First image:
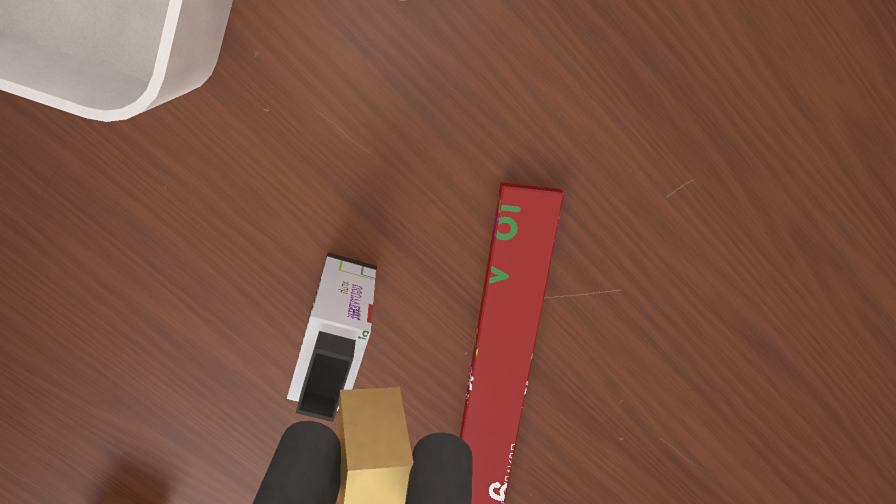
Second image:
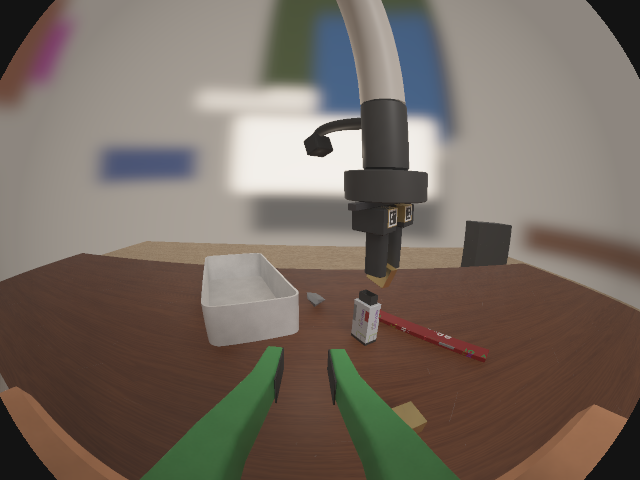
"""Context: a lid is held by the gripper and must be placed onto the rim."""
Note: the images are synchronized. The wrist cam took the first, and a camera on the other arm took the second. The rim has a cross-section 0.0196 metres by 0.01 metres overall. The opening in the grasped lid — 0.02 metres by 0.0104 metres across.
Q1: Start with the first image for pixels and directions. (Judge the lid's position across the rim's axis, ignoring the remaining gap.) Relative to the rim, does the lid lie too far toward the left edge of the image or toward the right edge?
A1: It lies too far toward the right edge.
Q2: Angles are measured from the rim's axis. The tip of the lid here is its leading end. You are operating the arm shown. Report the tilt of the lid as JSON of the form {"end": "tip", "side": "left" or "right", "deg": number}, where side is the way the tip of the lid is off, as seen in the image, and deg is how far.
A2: {"end": "tip", "side": "left", "deg": 11}
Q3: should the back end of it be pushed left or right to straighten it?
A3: left
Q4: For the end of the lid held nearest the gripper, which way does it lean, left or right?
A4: right
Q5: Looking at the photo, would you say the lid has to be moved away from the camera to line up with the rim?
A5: No
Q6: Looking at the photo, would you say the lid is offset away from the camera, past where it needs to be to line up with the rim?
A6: Yes
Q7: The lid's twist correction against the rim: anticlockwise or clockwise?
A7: The twist correction is clockwise.
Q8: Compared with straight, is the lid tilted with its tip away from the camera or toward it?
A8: It's tilted with its tip toward the camera.
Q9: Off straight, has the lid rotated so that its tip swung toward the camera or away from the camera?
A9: Toward the camera
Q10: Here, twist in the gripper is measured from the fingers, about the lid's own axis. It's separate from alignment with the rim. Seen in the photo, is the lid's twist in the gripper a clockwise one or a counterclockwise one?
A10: It's a clockwise twist.
